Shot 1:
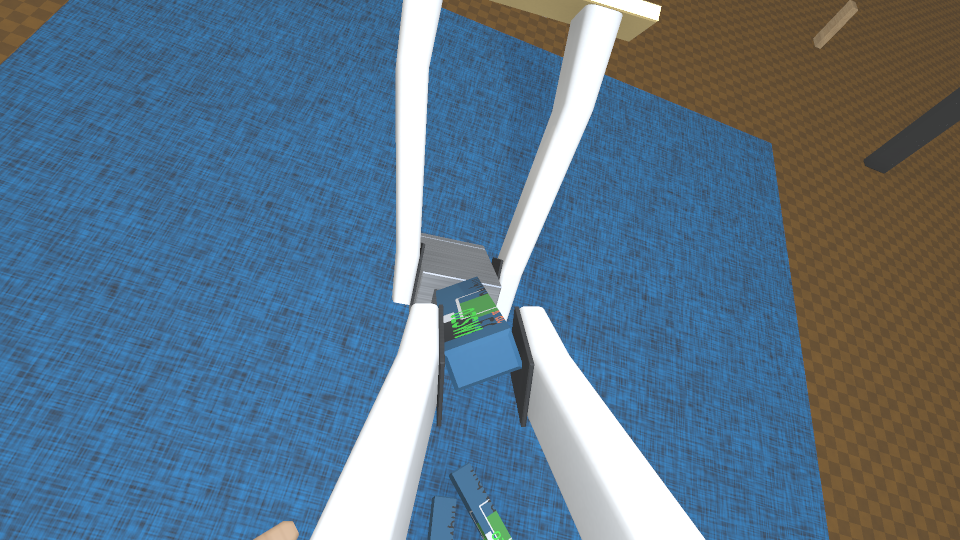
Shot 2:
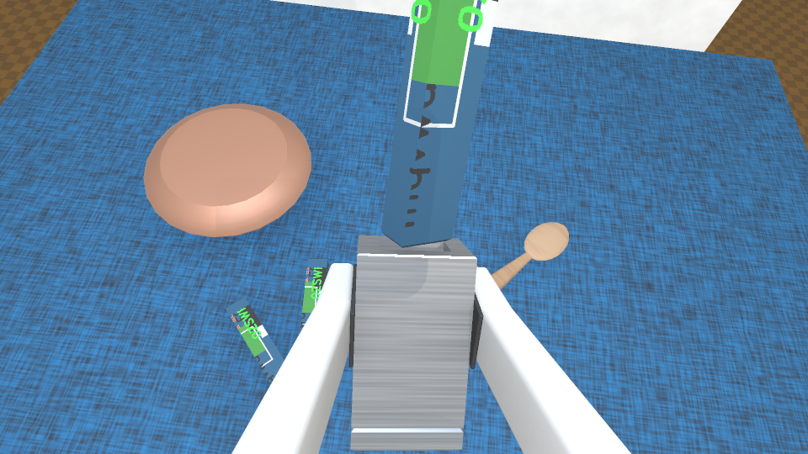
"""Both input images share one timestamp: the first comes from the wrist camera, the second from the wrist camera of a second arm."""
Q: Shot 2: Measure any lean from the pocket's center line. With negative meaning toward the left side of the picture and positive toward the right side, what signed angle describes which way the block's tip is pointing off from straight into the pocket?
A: -5.6°
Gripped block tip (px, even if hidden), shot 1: [460, 295]
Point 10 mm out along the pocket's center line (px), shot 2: [415, 204]
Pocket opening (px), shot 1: [455, 308]
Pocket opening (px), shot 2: [413, 245]
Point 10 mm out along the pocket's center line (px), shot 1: [457, 320]
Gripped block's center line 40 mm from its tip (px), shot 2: [446, 56]
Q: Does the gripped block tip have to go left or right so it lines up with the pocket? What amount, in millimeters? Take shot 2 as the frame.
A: Left, 1 mm
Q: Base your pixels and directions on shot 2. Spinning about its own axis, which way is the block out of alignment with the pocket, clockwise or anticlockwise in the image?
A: It's out anticlockwise.
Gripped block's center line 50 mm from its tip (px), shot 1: [472, 330]
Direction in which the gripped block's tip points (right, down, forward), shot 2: [-0.14, 0.92, 0.36]
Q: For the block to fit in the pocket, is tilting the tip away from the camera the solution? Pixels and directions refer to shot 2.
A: No
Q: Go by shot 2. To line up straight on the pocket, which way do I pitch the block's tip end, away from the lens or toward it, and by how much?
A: Toward the lens, 10.8°
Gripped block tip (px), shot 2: [416, 238]
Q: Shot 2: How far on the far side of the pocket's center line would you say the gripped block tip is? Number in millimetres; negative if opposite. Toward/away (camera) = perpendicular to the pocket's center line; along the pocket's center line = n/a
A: -6
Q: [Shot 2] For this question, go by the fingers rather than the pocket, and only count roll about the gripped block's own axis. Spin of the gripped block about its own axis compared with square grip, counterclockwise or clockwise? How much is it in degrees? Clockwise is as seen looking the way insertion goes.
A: Counterclockwise, 21.6°
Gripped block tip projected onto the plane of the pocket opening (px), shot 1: [459, 292]
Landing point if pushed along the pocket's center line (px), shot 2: [415, 250]
